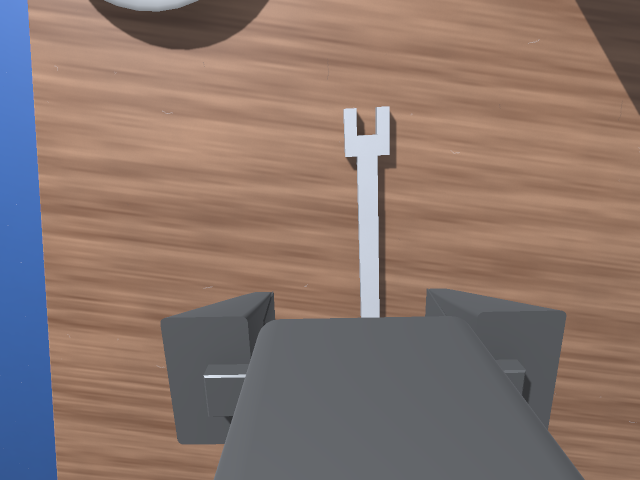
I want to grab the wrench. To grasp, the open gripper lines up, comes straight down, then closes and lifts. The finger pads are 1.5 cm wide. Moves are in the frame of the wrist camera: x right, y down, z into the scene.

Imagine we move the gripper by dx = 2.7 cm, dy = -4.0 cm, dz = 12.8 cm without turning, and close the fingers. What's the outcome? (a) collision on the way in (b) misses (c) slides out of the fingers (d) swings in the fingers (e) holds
e

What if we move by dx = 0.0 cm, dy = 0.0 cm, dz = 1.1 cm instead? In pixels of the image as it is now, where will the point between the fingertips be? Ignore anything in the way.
[348, 302]

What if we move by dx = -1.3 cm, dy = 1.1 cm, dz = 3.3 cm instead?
[318, 318]

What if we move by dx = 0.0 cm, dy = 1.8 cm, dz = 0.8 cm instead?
[348, 344]

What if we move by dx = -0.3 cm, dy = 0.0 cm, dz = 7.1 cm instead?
[335, 286]
